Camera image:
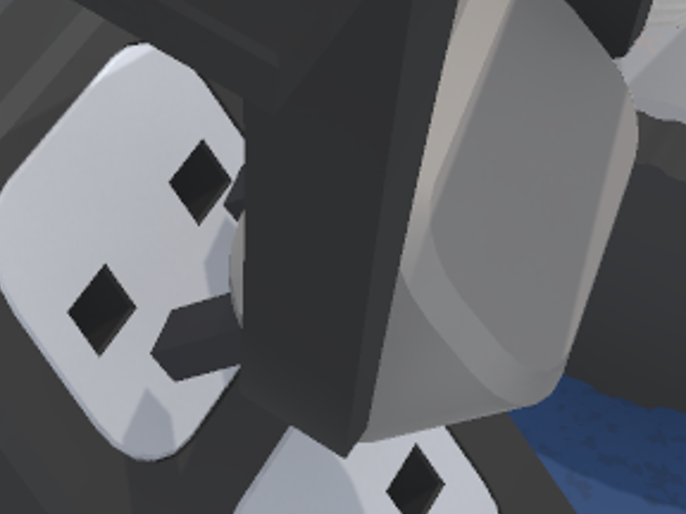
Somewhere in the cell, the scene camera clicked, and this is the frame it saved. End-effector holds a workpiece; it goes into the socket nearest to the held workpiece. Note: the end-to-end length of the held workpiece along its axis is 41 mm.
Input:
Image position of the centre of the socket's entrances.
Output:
[152, 244]

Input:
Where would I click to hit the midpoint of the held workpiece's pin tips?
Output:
[205, 271]

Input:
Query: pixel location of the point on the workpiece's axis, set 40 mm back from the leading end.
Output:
[530, 171]

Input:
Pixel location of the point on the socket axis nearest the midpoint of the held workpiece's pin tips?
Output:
[178, 237]

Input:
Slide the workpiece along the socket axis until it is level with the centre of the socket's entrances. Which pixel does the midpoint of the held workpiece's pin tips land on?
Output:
[179, 278]

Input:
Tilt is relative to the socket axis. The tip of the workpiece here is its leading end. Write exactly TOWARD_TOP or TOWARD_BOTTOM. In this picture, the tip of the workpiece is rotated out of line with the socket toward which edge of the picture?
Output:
TOWARD_BOTTOM

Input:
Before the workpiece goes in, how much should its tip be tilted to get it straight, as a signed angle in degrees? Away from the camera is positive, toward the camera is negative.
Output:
+3°

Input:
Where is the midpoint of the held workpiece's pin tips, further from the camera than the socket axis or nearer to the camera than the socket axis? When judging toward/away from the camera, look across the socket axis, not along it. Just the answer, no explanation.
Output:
Further

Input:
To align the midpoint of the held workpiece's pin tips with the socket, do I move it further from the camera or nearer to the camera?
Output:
Nearer

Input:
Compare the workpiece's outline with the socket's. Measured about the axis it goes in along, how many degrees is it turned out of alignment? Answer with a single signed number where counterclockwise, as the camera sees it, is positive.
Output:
+7 degrees

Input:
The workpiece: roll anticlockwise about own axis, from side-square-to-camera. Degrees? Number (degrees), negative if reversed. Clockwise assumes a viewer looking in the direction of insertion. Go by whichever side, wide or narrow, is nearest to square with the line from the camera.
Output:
33

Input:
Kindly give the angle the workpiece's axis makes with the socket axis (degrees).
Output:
4°
